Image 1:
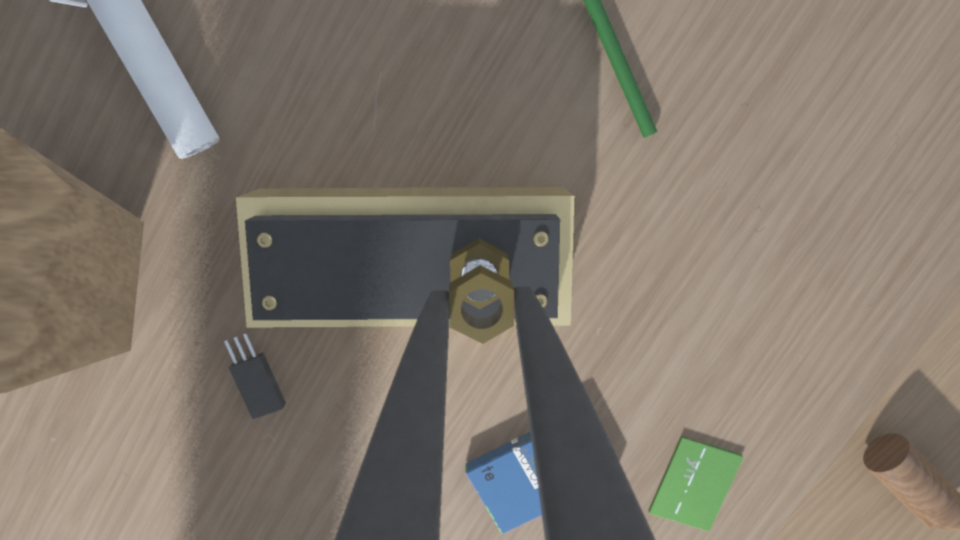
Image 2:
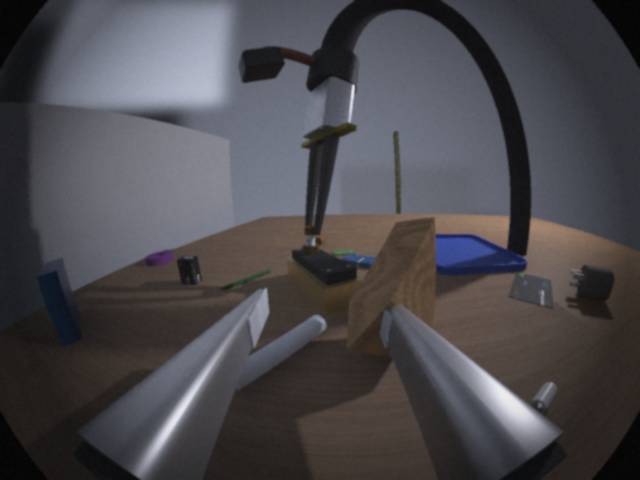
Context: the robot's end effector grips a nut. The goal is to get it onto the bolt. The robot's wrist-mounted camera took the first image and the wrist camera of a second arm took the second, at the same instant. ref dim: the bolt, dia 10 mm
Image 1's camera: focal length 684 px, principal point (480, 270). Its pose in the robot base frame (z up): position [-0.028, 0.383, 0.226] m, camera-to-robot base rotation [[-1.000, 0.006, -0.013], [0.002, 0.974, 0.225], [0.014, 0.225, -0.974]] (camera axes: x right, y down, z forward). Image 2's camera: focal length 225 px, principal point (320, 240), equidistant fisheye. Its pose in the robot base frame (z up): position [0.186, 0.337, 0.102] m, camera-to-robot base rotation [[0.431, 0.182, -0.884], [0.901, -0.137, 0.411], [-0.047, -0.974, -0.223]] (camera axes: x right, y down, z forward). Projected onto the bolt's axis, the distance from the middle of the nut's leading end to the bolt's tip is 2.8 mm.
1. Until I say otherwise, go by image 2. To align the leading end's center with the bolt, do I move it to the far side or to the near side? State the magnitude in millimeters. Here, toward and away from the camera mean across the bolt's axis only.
Near side, 1.4 mm
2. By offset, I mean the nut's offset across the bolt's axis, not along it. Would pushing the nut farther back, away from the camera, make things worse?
Yes
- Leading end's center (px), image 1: (481, 298)
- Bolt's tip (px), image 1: (480, 284)
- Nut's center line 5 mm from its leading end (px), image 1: (481, 304)
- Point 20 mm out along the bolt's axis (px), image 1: (481, 305)
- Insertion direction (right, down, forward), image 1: [-0.01, -0.22, 0.97]
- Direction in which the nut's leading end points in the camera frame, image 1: [-0.02, -0.26, 0.96]
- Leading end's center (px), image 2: (312, 234)
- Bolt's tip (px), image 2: (310, 237)
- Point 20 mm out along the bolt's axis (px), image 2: (309, 218)
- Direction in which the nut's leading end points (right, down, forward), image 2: [0.02, 0.98, 0.20]
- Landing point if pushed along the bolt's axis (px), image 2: (312, 236)
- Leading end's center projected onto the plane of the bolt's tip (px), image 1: (480, 296)
